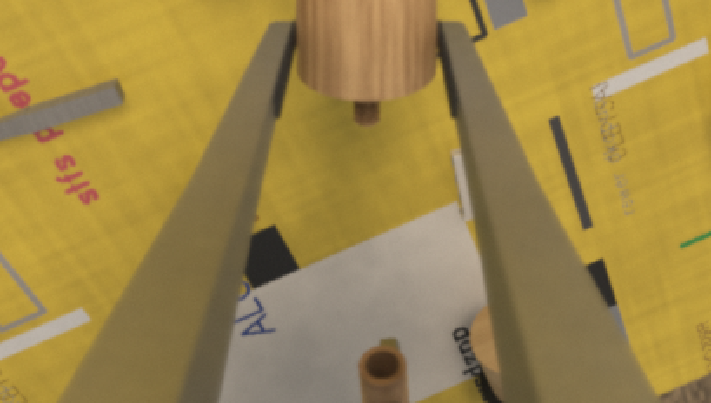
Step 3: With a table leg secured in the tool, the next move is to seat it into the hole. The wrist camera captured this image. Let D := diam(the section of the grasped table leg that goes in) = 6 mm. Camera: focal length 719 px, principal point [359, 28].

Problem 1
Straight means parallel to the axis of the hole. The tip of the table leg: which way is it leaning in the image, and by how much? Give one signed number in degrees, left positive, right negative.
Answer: 4°

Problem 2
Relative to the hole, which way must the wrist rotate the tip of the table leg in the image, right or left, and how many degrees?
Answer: Right, 4 degrees

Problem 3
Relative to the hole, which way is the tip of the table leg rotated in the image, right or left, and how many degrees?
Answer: Left, 4 degrees

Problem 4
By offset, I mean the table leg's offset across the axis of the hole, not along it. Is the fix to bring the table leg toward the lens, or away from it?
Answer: Toward the lens, 40.2 mm.

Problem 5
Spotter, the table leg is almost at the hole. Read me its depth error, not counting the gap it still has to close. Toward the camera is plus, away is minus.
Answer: -40.2 mm

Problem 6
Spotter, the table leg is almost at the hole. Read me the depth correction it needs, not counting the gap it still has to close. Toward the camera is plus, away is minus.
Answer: +40.2 mm

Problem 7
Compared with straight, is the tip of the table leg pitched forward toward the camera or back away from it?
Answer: The tip is pitched back away from the camera.
